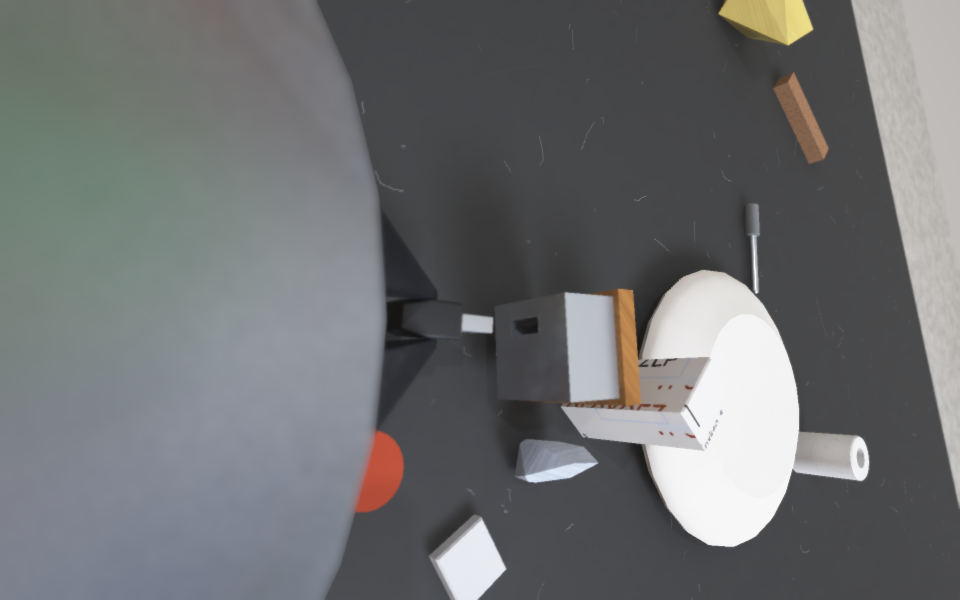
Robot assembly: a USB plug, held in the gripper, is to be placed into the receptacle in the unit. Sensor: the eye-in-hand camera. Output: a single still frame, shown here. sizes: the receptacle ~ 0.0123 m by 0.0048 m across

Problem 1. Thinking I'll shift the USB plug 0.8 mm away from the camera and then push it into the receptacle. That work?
No. Tilt the USB plug's rear end 3 degrees down in the image and 8 degrees away from the camera, pivoting on its leading end. Twist it 6 degrees counterclockwise, as seen from its rear end. Then make that move, and slide it straight in.
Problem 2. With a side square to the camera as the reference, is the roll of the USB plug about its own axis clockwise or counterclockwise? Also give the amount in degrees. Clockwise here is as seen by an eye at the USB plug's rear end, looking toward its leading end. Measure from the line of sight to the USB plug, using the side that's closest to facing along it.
counterclockwise, 3 degrees
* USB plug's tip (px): (478, 324)
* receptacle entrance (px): (524, 326)
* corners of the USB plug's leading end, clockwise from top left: (465, 316), (493, 317), (492, 333), (463, 331)
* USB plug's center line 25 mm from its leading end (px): (406, 317)
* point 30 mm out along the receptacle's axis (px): (440, 323)
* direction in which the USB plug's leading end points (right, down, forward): [0.72, 0.11, 0.68]
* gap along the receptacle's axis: 17.9 mm
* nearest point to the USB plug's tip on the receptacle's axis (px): (476, 325)
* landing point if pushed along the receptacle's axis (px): (526, 326)
